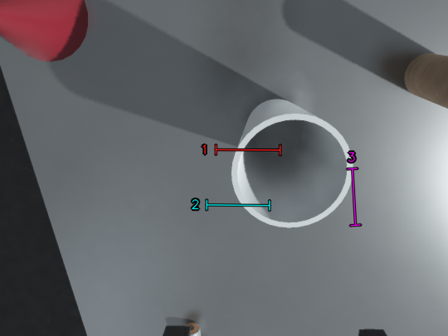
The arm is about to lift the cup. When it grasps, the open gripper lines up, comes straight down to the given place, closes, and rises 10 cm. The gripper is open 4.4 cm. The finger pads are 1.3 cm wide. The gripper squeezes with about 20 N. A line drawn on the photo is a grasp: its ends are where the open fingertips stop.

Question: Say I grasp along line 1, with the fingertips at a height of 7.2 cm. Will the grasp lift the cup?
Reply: Yes.
